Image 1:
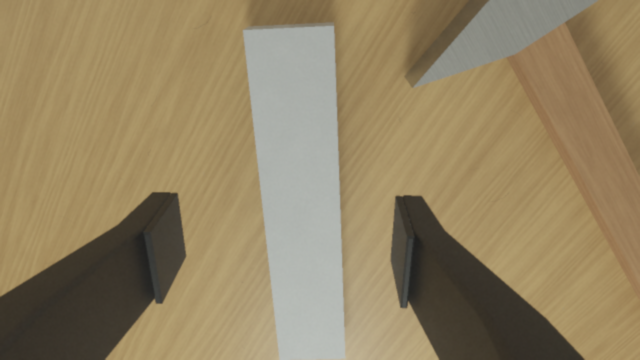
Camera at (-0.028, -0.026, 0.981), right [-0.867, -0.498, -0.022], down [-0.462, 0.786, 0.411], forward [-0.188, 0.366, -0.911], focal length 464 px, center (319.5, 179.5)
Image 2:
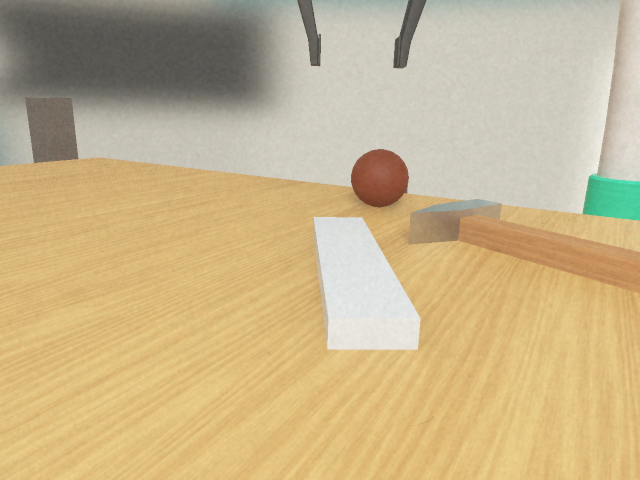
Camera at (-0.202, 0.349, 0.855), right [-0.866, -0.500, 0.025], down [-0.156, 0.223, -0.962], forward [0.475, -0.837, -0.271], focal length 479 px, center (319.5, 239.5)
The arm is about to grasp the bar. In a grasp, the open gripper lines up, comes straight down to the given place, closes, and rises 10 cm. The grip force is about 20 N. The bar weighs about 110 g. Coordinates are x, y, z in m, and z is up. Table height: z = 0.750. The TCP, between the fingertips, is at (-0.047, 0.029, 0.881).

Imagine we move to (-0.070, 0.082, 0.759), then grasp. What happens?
It's held firmly, and lifts cleanly.

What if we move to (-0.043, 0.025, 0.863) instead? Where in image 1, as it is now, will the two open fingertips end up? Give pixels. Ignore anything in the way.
(193, 174) and (380, 176)

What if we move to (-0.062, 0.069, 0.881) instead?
(175, 352) and (357, 356)
